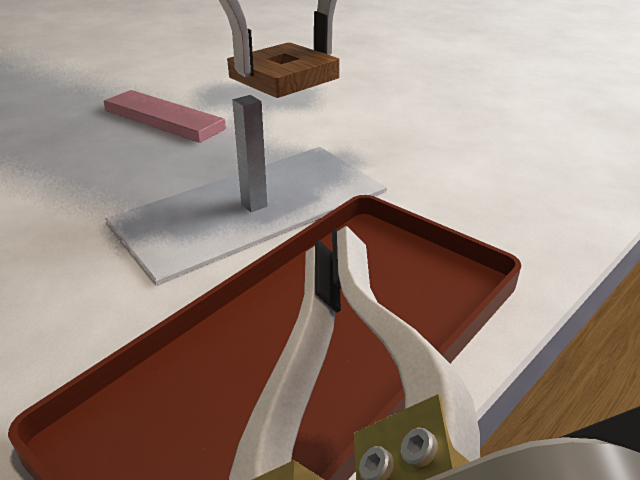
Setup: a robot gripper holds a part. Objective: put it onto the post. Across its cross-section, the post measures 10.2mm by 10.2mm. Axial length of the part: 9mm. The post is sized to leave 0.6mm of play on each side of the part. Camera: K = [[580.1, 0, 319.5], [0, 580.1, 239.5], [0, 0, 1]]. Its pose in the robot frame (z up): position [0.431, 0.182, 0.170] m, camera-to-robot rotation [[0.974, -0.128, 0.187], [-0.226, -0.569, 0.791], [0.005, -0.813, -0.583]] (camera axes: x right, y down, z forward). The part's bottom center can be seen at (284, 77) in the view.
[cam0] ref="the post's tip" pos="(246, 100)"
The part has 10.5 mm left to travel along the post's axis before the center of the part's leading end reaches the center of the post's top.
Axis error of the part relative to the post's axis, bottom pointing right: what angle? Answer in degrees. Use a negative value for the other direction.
1
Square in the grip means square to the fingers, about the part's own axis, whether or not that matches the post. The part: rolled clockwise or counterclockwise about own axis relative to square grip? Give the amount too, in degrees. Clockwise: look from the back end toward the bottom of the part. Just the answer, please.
counterclockwise, 5 degrees
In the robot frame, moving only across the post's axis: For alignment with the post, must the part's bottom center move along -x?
yes
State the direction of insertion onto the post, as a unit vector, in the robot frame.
[0.00, 0.00, -1.00]
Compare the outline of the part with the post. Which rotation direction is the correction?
Clockwise
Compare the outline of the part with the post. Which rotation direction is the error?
Counterclockwise
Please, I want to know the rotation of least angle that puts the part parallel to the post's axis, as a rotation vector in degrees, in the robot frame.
[1, 1, 0]
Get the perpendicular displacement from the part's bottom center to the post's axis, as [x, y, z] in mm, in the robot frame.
[-17.8, 2.5, 0.0]
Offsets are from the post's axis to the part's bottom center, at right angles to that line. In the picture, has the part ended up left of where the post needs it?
No
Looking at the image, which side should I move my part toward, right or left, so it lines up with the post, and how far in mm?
Left, 18.0 mm
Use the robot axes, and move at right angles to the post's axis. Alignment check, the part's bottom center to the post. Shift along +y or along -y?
+y
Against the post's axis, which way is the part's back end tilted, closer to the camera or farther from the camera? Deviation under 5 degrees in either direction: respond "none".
none
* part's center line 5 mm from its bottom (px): (283, 67)
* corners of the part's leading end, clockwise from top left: (227, 77), (289, 59), (341, 78), (277, 98)
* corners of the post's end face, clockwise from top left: (232, 99), (250, 94), (261, 101), (243, 106)
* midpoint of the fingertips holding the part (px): (285, 64)
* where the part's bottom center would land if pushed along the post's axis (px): (284, 99)
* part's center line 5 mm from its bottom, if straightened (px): (283, 67)
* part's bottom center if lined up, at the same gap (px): (245, 78)
